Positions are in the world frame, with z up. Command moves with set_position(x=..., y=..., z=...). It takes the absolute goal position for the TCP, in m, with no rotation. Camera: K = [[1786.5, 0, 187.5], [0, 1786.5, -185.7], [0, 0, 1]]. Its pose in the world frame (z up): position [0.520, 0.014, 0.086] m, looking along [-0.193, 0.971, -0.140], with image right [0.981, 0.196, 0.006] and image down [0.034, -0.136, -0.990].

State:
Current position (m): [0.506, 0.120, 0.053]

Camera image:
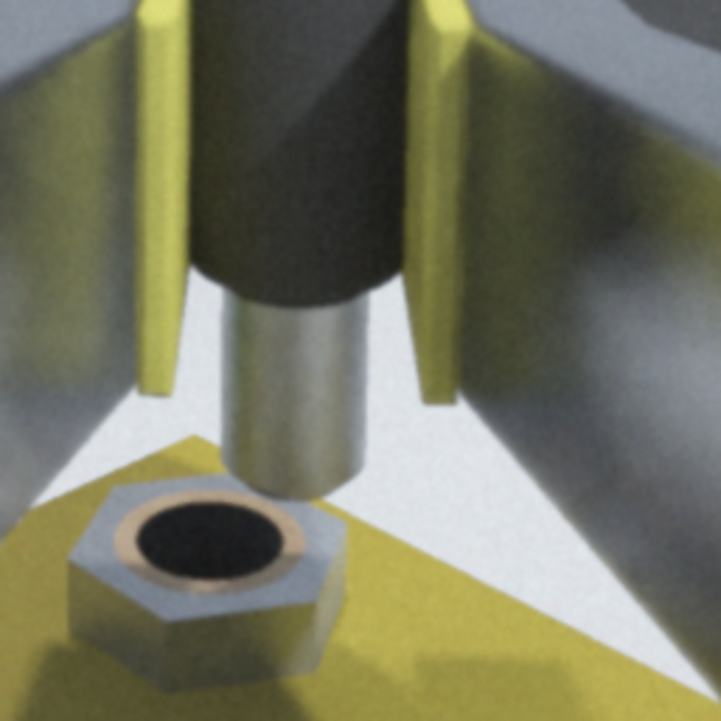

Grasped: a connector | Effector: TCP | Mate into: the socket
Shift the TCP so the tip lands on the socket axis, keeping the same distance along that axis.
set_position(x=0.500, y=0.123, z=0.053)
